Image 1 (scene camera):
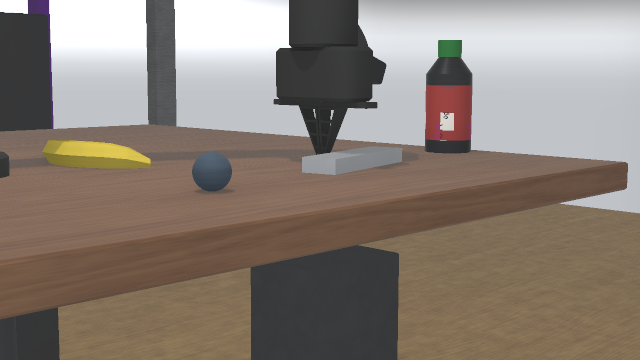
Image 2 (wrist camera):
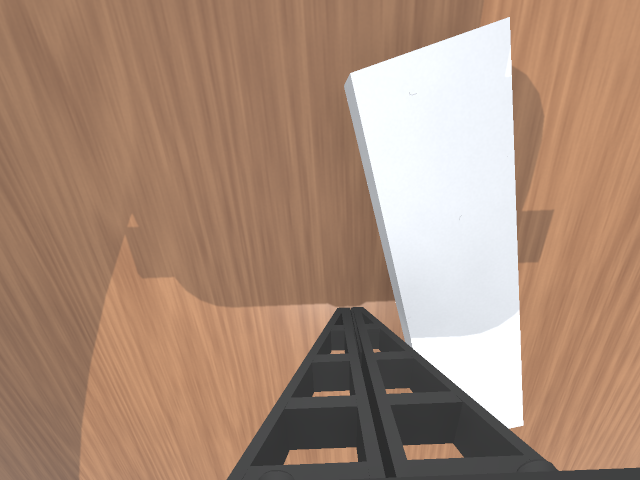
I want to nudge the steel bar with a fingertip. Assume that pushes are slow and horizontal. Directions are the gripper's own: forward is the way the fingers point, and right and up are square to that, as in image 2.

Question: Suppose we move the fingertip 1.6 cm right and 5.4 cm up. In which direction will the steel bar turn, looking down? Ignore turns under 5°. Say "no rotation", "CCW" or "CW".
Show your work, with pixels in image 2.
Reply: The push goes from (350, 313) to (402, 162).
In image 2, it goes mostly up.
The center of mass is at (449, 285).
The push's line passes left of the center of mass.
Pushing up, left of the center of mass, turns it clockwise.
Answer: CW
